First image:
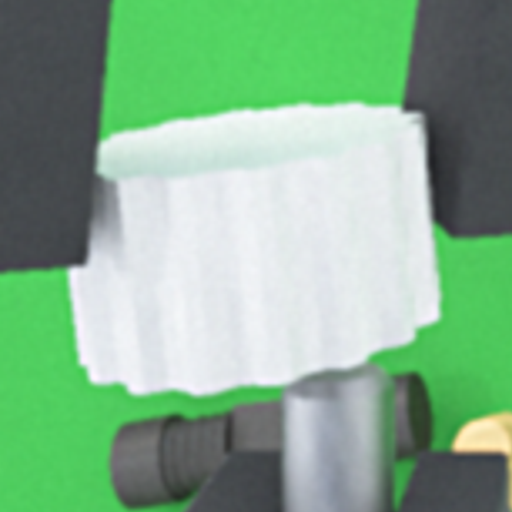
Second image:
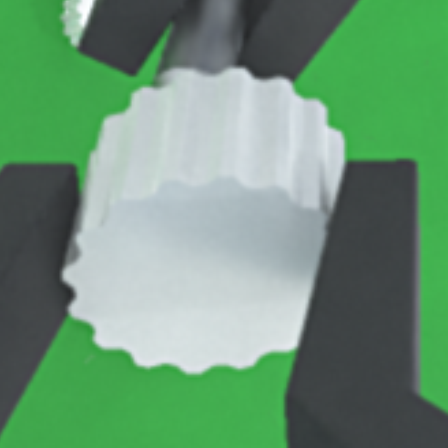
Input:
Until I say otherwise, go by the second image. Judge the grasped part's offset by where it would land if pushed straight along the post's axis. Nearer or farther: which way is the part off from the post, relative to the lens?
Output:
Farther

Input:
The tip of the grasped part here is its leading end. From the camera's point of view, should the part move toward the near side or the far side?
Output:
Toward the near side.

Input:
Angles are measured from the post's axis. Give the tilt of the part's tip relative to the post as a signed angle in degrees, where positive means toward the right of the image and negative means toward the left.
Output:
-5°

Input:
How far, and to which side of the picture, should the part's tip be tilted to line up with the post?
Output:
5° to the right

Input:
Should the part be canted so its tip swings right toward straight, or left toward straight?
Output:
Right

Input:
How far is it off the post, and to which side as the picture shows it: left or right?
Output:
5 mm to the right

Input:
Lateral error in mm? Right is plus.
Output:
5 mm

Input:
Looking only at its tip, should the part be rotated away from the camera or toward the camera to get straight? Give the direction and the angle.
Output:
Toward the camera, 4°

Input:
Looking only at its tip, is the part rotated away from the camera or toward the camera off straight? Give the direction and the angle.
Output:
Away from the camera, 4°

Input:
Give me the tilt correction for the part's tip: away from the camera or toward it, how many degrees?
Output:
Toward the camera, 4°
